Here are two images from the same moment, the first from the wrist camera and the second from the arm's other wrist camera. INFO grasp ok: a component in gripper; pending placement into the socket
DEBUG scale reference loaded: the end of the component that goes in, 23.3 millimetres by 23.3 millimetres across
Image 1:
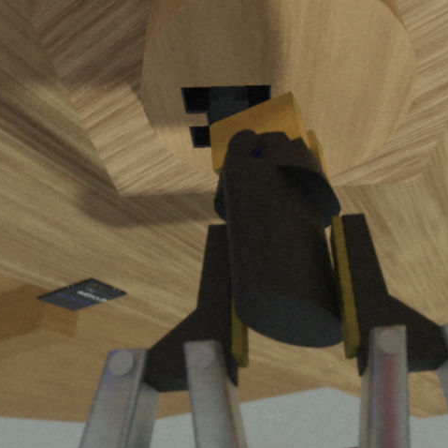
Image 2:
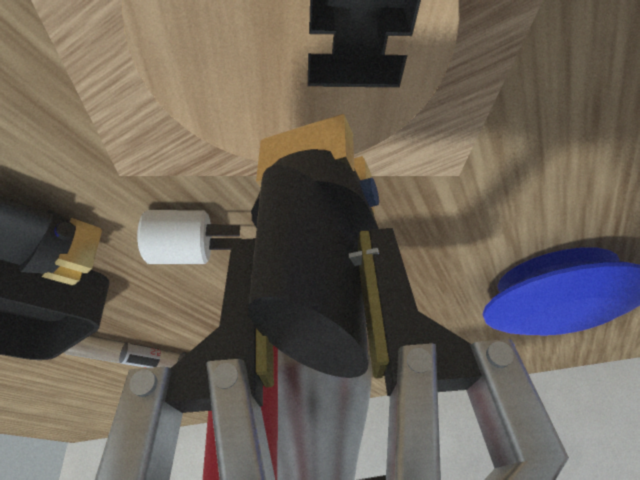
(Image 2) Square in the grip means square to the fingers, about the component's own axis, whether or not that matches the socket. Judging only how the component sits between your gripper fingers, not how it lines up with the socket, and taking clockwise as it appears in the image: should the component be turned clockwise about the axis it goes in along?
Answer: Yes

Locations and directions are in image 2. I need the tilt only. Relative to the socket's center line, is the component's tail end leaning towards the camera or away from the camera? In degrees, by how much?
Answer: Towards, 2°

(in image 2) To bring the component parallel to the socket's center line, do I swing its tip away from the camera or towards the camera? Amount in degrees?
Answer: Towards, 2°

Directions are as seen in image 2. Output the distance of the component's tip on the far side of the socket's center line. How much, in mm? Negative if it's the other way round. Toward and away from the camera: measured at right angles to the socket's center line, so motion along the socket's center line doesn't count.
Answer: 15.6

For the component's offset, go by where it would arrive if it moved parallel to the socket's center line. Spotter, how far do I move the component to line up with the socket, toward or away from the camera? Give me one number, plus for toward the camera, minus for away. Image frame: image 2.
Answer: +15.6 mm

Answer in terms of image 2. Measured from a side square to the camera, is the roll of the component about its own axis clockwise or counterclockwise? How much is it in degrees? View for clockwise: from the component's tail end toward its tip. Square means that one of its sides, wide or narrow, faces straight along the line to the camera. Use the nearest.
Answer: Counterclockwise, 23°

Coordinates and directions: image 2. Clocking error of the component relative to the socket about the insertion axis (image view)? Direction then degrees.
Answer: CCW 25 deg
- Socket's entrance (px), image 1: (229, 118)
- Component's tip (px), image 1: (268, 133)
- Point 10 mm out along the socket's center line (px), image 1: (230, 141)
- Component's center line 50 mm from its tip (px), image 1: (295, 306)
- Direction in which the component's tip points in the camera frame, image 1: [-0.15, -0.86, 0.49]
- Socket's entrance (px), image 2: (359, 44)
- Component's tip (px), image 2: (318, 154)
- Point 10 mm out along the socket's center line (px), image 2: (363, 68)
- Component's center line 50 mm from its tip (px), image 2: (316, 325)
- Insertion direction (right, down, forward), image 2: [-0.04, -0.84, 0.53]
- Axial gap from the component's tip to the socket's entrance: 23.8 mm
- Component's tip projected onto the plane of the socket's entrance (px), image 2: (315, 96)
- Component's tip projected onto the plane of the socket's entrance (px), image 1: (262, 75)
